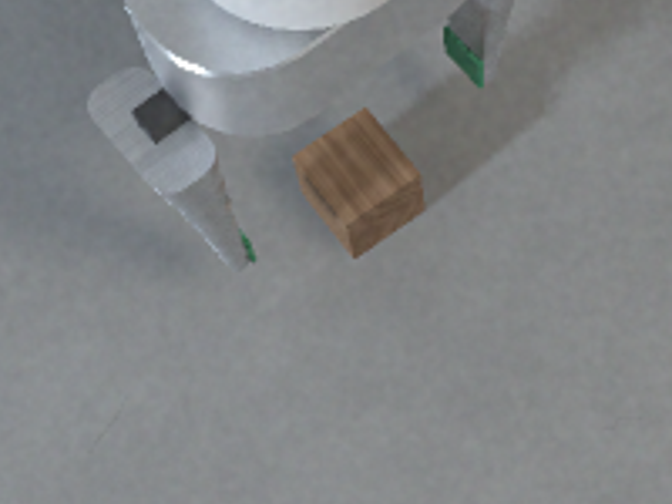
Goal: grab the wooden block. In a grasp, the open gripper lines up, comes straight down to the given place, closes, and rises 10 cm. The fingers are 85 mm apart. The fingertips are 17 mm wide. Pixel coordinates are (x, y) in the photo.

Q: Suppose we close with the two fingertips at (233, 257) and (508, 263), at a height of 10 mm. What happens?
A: It slips out as the fingers close.
